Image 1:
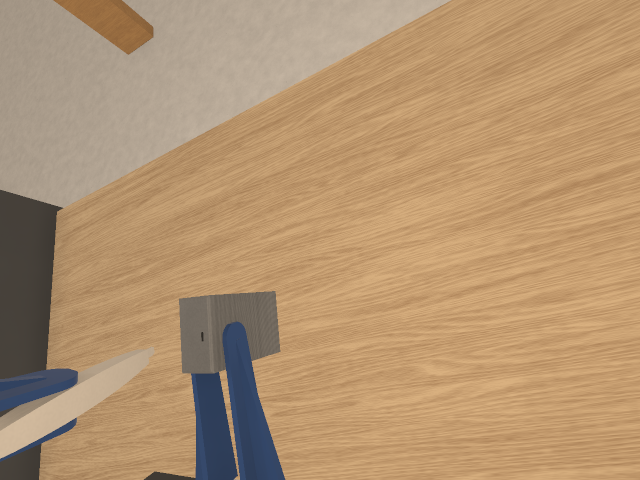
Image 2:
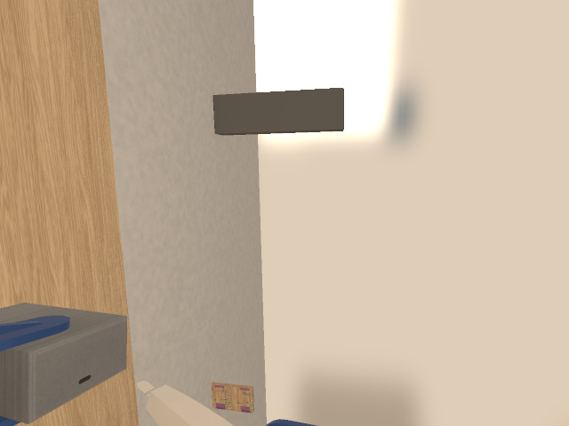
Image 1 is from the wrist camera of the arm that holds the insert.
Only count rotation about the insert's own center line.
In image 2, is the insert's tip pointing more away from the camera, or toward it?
Away

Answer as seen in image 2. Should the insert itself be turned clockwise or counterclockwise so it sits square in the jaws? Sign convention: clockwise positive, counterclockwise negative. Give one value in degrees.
6

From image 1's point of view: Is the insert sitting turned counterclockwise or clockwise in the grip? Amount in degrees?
Counterclockwise, 6°

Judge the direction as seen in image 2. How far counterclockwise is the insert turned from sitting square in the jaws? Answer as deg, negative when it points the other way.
6

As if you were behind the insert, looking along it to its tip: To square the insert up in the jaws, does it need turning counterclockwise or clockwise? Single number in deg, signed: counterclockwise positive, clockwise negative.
-6
